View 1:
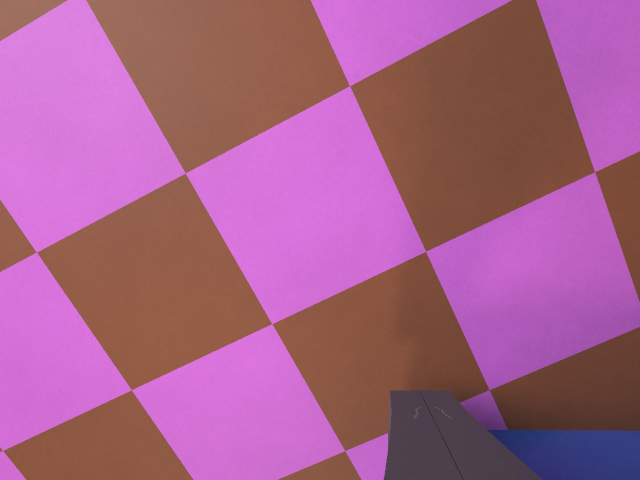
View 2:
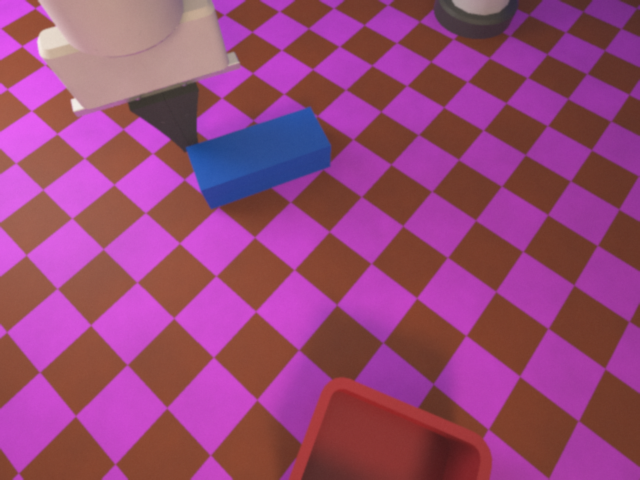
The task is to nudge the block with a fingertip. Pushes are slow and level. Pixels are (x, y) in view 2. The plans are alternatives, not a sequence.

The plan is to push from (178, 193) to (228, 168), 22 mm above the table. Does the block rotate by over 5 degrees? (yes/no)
no

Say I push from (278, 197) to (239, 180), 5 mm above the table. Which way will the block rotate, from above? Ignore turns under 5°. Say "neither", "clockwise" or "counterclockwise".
clockwise

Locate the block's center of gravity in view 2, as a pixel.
(261, 157)

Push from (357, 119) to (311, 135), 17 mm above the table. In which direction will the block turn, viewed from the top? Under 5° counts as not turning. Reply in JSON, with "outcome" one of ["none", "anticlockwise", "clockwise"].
{"outcome": "none"}

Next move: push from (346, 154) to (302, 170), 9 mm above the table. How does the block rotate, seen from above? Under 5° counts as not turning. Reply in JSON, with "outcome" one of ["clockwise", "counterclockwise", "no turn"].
{"outcome": "clockwise"}

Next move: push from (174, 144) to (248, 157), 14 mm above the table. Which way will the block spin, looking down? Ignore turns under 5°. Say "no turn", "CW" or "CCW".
CCW

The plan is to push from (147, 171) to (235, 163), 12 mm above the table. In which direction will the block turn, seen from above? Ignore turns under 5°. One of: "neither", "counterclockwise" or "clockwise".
neither

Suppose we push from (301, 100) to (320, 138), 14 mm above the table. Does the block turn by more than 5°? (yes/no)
yes

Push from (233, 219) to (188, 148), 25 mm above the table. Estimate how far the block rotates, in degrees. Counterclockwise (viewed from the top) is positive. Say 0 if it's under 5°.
-39

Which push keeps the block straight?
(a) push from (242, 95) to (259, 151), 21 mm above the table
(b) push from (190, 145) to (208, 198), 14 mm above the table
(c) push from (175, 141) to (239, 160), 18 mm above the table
(a)

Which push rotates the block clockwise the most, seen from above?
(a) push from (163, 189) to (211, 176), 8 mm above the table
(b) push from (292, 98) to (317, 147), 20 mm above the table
(b)
